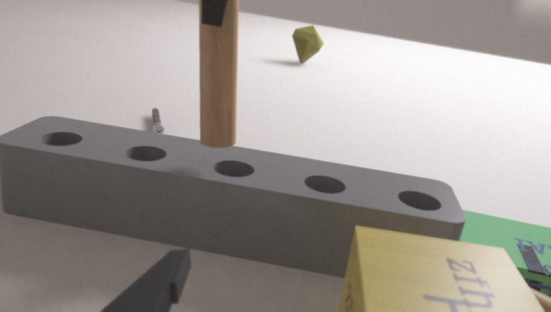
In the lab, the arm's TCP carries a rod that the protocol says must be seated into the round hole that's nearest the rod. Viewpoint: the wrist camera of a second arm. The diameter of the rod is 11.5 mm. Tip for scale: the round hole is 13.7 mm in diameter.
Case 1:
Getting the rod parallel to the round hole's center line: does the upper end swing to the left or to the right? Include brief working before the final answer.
Tip at (218, 141)
30 mm back along its center line: (218, 48)
If it were straight, that would be at (225, 48)
The difference has a component of 7.0 px to the left
At about 3.34 px/mm, that's 7.0 / 3.34 = 2.1 mm
Its upper end leans asin(2.1 / 30) = 4° that way, so its tip points to the right
Answer: right
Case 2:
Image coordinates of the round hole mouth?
(233, 168)
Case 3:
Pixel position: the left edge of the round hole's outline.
(213, 166)
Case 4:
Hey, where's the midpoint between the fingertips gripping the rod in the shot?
(215, 21)
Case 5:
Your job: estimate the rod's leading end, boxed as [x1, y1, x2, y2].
[200, 135, 235, 147]
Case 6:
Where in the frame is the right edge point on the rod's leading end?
(235, 142)
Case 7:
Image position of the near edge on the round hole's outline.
(233, 176)
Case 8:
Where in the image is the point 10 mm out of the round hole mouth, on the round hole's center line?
(236, 140)
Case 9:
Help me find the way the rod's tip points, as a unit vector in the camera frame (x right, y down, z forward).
[-0.05, 0.93, 0.37]
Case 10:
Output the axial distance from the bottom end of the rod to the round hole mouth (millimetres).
8.8 mm
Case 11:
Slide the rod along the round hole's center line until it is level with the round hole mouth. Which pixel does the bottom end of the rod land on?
(216, 166)
